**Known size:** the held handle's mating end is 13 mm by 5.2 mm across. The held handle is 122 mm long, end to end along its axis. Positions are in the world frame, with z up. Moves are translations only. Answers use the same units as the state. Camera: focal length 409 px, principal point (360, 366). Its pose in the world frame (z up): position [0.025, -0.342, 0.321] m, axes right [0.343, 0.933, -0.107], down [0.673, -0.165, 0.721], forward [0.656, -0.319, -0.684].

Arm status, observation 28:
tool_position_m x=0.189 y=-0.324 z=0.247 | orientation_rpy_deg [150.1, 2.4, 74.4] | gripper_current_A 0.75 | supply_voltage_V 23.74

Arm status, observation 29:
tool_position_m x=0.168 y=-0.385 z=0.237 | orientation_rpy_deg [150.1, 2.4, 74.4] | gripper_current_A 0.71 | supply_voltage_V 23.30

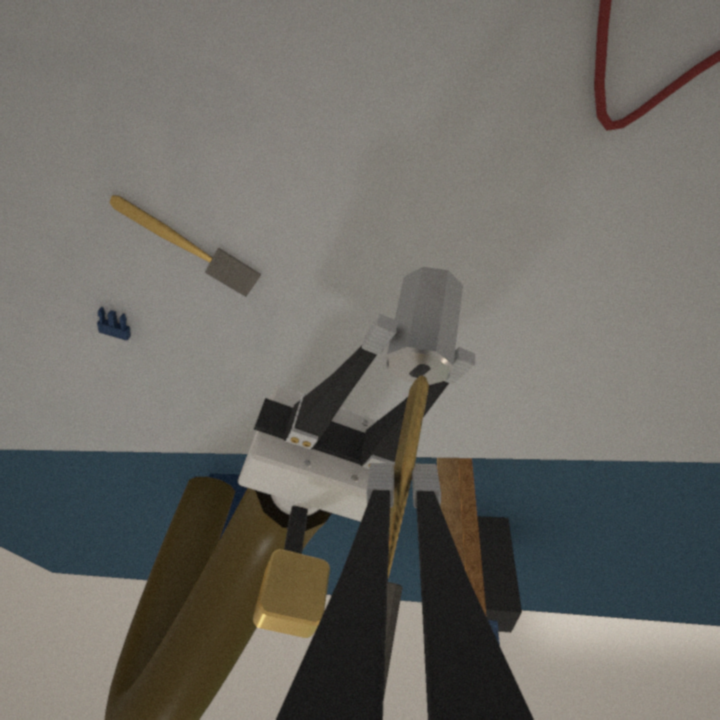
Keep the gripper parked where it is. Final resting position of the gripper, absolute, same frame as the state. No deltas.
x=0.168 y=-0.385 z=0.237
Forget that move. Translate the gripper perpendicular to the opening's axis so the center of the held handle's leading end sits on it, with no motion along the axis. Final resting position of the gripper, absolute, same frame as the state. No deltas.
x=0.169 y=-0.386 z=0.237
